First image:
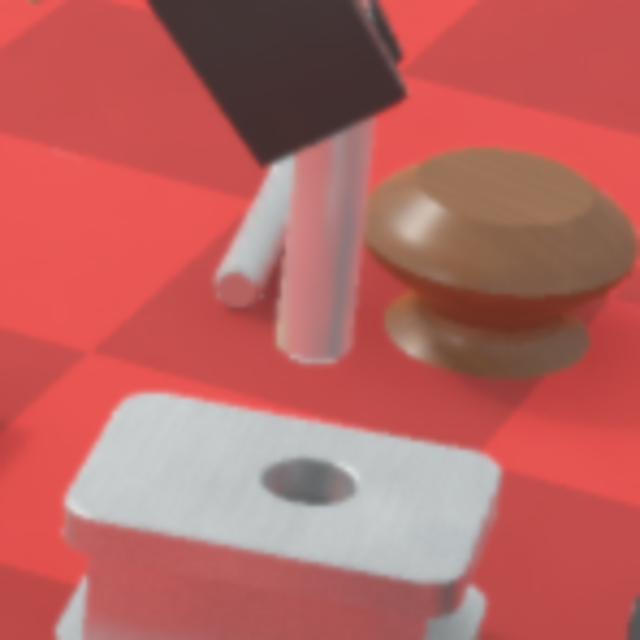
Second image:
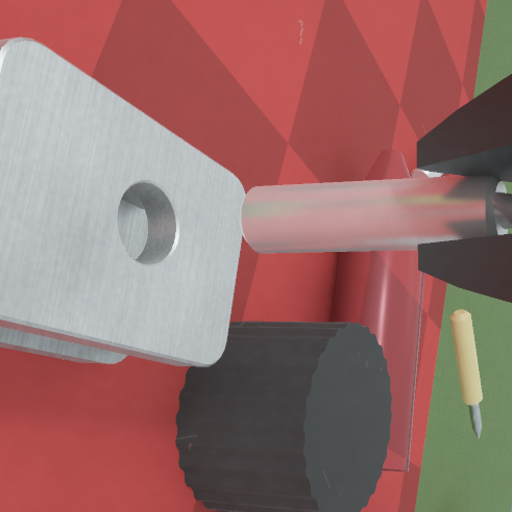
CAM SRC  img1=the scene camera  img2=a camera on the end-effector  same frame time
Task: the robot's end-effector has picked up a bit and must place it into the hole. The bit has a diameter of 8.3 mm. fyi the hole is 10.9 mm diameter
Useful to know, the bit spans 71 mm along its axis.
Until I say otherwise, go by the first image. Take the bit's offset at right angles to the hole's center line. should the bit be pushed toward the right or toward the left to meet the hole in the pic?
toward the right
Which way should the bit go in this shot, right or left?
It should go right.
